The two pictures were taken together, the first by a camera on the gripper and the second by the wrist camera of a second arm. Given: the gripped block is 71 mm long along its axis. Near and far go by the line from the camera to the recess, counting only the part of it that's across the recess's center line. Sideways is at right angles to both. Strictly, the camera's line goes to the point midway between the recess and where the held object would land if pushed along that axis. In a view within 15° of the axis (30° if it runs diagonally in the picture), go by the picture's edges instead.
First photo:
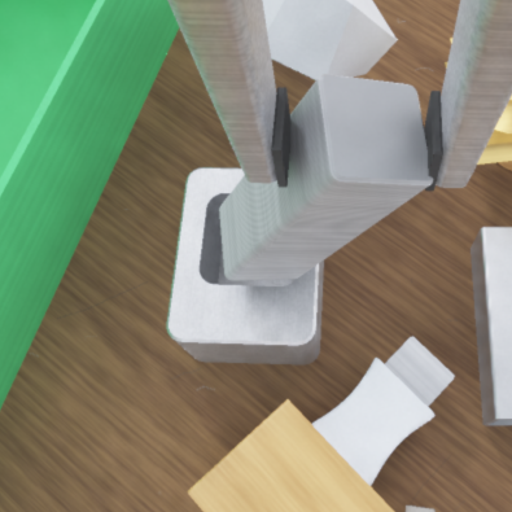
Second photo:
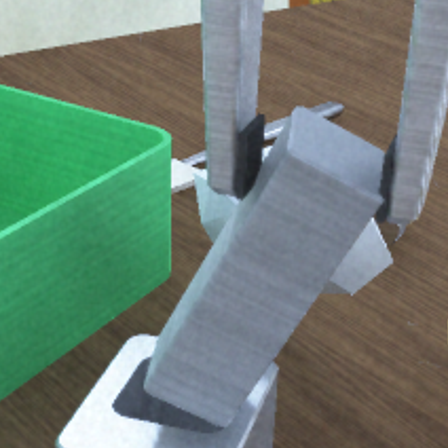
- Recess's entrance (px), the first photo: [251, 238]
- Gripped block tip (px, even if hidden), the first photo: [259, 242]
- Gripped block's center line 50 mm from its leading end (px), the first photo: [333, 171]
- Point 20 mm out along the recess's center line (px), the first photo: [241, 210]
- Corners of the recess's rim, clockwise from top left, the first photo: [208, 192], [303, 194], [298, 287], [196, 284]
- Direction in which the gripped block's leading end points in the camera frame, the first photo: [-0.43, 0.33, 0.84]
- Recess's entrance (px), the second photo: [182, 392]
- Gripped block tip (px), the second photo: [190, 383]
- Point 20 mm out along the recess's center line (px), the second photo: [183, 321]
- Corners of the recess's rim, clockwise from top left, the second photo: [146, 352], [253, 372], [221, 436], [105, 413]
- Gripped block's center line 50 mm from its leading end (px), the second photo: [291, 226]
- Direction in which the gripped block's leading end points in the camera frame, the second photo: [-0.48, 0.66, 0.57]
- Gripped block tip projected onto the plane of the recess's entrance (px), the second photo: [190, 402]
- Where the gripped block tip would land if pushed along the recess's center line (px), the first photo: [261, 249]
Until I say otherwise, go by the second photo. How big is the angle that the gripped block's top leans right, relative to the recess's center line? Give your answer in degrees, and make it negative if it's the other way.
24
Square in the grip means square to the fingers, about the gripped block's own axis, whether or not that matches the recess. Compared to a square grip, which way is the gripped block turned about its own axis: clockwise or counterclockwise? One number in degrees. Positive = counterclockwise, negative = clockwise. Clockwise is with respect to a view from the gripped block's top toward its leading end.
10
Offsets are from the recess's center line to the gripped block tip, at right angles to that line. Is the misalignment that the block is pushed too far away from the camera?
No
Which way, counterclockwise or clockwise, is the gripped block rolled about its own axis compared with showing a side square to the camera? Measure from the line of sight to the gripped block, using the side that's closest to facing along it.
Counterclockwise
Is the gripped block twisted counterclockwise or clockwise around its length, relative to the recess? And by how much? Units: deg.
Counterclockwise, 10°
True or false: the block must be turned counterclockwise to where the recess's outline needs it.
False
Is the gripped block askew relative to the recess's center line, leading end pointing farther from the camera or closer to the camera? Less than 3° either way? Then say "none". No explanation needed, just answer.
Farther
